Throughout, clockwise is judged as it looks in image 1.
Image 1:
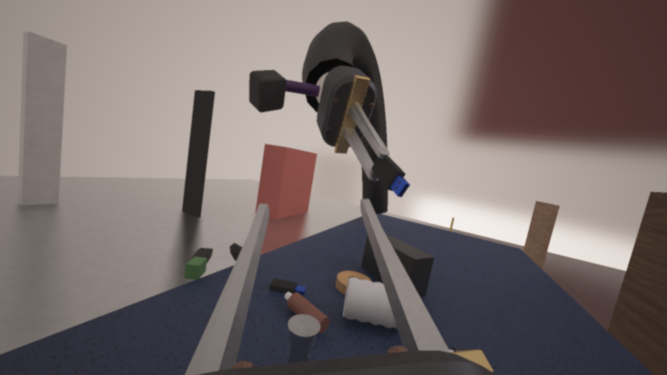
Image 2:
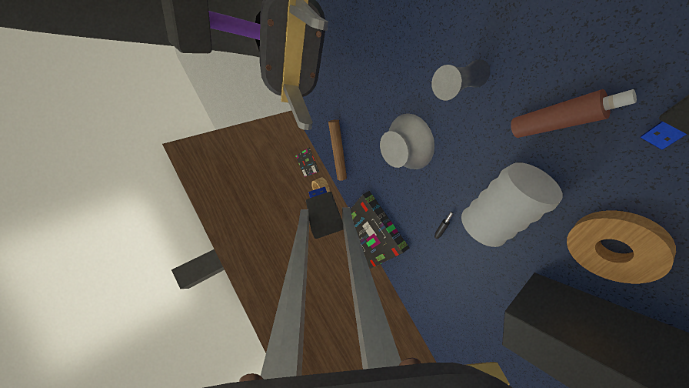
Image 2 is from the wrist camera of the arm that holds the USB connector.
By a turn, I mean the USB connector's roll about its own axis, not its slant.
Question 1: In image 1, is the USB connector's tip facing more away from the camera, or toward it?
toward
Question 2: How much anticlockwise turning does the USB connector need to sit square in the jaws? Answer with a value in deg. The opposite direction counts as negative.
14
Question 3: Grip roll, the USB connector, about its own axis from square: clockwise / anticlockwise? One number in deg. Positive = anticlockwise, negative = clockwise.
-14
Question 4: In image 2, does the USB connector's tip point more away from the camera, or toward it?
away
